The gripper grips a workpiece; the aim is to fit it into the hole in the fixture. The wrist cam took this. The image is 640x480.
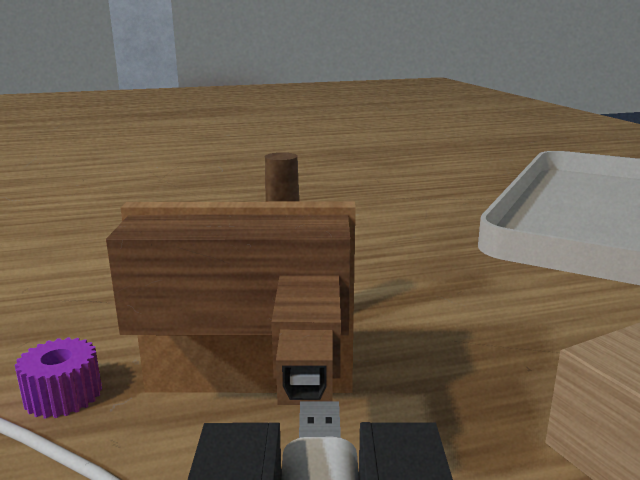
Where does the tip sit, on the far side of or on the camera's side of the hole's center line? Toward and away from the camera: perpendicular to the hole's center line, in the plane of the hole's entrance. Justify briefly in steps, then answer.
Tip at (319, 413), hole at (304, 382)
Gap along the axis ≈ 6.7 mm
Pushed straight in, it lands at (319, 394)
Its miss has a component of 11.2 px away from the camera
Scale that way ≈ 3.85 px/mm
Offset = 11.2 / 3.85 = 2.9 mm
So: Far side
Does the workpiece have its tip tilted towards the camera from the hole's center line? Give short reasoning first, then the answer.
Tip at (319, 413)
10 mm back along its center line: (319, 450)
If it were straight, that would be at (319, 446)
The difference has a component of 3.9 px away from the camera
At about 4.15 px/mm, that's 3.9 / 4.15 = 0.9 mm
Its rear end leans asin(0.9 / 10) = 5° that way, so its tip points towards the camera
So: Yes
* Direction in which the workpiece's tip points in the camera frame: [-0.01, -0.45, 0.89]
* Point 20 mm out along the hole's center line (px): (300, 445)
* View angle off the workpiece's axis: 43°
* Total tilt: 6°
